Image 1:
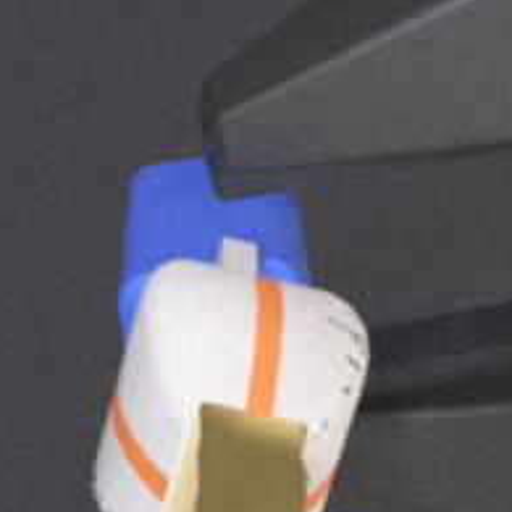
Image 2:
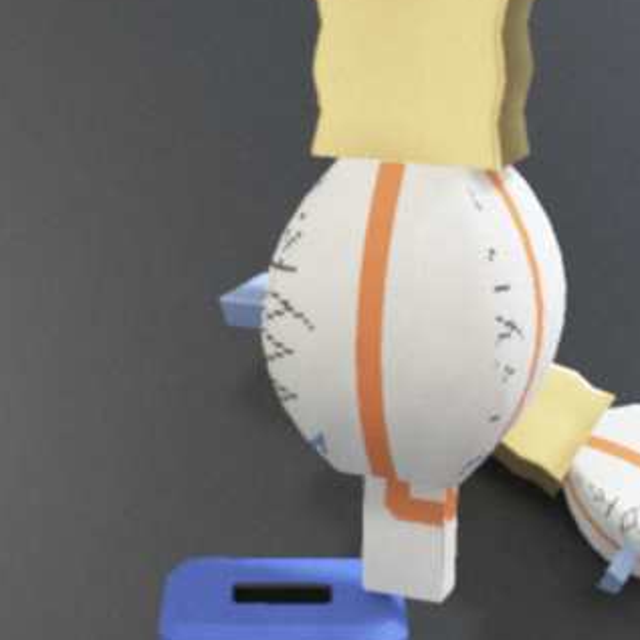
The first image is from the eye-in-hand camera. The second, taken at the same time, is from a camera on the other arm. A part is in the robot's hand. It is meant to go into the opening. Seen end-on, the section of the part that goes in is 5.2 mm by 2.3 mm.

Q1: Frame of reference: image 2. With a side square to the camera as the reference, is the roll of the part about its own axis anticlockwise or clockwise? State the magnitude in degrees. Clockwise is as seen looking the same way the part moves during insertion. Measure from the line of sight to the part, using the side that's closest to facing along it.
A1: 19° clockwise
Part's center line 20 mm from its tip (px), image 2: (416,268)
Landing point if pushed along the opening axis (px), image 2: (407,602)
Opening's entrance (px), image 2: (282,593)
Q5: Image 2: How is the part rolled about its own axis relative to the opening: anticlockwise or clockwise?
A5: Clockwise
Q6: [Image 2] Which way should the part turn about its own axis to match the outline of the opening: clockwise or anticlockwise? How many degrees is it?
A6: 23° anticlockwise
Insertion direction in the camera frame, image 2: [-0.01, 0.95, 0.31]
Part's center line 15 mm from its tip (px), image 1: (229,391)
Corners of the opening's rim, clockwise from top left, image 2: (236,583), (328,584), (329,602), (235,602)
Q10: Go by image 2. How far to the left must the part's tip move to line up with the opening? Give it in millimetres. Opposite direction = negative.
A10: 7.7
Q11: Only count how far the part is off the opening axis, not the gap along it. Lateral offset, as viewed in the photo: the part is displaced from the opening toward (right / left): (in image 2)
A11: Right
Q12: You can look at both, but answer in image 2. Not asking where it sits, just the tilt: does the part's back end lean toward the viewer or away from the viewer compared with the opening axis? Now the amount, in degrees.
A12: 0°
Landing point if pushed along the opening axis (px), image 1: (230,268)
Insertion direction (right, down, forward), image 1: [0.01, -0.44, 0.90]
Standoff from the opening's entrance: 0.9 mm
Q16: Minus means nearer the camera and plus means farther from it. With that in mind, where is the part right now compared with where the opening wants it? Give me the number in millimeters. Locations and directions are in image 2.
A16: -1.0 mm
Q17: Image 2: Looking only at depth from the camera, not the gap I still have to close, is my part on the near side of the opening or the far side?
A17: It's on the near side.
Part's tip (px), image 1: (230,274)
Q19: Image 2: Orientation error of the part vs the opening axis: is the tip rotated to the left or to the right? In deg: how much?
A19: 0°
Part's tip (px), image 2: (407,589)
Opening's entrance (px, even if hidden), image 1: (227,373)
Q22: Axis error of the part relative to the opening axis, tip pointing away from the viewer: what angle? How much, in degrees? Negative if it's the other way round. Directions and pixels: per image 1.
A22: 0
